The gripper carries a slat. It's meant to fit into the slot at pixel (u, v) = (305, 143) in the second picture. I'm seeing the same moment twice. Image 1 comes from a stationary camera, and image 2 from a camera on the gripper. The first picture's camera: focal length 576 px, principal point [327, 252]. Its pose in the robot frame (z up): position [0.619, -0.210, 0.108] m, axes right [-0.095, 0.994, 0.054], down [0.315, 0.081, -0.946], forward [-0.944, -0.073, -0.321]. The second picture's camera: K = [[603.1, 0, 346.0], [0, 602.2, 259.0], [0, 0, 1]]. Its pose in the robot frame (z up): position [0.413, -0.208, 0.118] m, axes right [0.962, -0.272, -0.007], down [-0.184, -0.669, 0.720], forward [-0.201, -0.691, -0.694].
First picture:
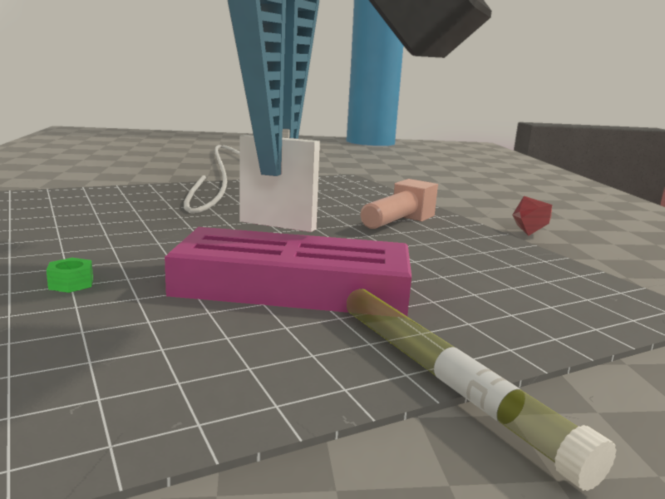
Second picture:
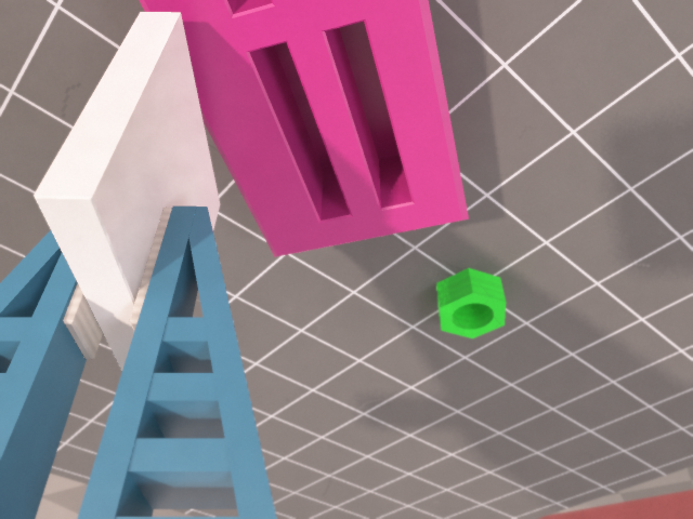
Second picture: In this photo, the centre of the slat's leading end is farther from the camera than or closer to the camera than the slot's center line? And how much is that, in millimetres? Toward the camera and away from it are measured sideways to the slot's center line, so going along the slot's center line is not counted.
closer, 0.9 mm

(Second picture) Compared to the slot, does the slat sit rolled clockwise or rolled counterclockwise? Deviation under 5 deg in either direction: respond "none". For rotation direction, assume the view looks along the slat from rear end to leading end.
clockwise

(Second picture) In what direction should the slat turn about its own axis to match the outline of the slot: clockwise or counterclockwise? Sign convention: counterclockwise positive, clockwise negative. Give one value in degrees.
15.8

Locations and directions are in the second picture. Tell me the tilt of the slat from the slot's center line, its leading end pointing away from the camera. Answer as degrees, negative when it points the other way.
-1.4

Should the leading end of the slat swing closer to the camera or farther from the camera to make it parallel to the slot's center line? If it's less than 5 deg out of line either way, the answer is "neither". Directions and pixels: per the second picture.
neither

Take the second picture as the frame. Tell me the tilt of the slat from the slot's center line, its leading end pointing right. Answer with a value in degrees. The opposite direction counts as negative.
1.0

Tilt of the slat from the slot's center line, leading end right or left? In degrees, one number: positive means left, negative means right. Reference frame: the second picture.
-1.0

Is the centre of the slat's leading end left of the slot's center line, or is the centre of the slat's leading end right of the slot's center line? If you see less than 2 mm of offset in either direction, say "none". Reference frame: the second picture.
left

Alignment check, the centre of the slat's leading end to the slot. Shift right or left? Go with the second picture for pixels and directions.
right
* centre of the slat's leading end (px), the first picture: [277, 225]
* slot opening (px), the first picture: [244, 240]
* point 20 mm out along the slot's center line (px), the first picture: [244, 194]
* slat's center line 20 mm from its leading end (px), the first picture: [278, 181]
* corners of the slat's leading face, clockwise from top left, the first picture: [239, 221], [245, 219], [316, 229], [311, 232]
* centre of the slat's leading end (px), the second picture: [185, 120]
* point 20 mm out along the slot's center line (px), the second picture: [298, 223]
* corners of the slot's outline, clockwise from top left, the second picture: [249, 53], [286, 43], [350, 215], [320, 221]
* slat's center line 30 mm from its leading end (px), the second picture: [135, 257]
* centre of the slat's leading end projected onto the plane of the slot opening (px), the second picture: [189, 110]
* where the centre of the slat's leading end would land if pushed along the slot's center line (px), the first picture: [277, 231]

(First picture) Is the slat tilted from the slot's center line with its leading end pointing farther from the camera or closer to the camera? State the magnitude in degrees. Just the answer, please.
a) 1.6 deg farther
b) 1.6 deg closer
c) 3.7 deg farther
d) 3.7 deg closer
b

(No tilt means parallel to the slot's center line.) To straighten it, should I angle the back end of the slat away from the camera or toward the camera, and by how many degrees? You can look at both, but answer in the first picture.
Toward the camera, 1.6 degrees
